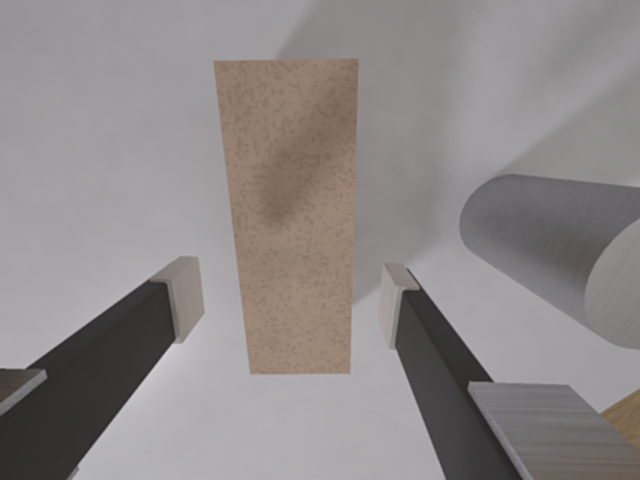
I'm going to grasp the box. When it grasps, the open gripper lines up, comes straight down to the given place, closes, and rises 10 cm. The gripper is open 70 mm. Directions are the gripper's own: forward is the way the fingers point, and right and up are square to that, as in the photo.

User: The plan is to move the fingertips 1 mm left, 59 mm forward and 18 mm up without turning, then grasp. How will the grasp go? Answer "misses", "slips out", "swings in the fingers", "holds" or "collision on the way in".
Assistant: holds

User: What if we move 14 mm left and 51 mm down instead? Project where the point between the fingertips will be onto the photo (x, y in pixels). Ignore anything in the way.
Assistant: (260, 389)

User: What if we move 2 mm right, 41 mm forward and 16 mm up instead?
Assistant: (304, 222)

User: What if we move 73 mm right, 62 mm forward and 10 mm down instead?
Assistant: (418, 259)

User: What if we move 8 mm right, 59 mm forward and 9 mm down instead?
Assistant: (314, 256)
